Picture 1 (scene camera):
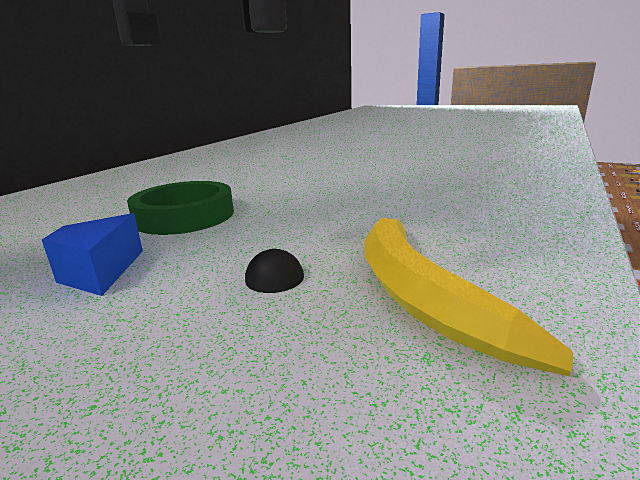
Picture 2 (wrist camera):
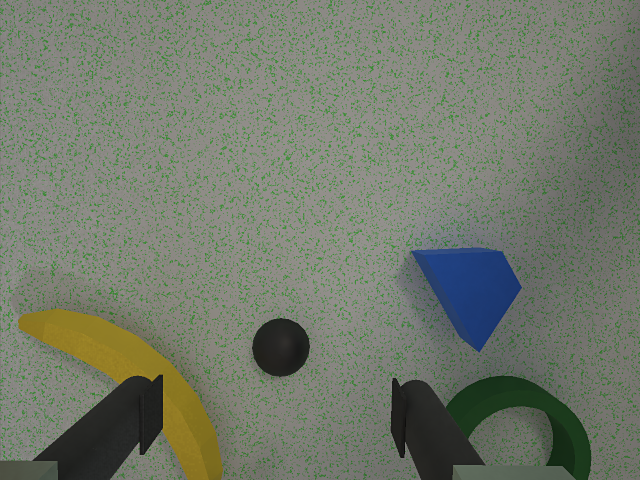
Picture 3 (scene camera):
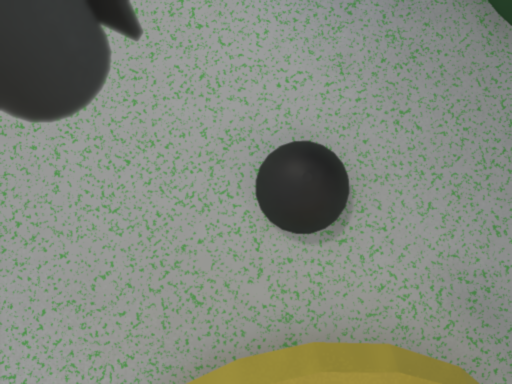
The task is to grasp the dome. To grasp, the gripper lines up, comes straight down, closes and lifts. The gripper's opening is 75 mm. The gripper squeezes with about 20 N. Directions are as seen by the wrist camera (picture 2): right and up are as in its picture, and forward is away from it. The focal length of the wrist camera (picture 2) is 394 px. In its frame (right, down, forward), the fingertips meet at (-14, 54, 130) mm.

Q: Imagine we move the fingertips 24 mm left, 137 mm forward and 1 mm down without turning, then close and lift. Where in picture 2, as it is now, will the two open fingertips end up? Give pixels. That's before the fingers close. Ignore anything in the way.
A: (209, 320) and (320, 322)

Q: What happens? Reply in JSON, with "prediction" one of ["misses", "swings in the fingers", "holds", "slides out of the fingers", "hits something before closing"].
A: {"prediction": "slides out of the fingers"}

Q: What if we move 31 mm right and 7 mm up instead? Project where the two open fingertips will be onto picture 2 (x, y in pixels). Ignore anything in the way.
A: (257, 378) and (484, 382)

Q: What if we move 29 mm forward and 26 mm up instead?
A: (192, 306) and (378, 309)
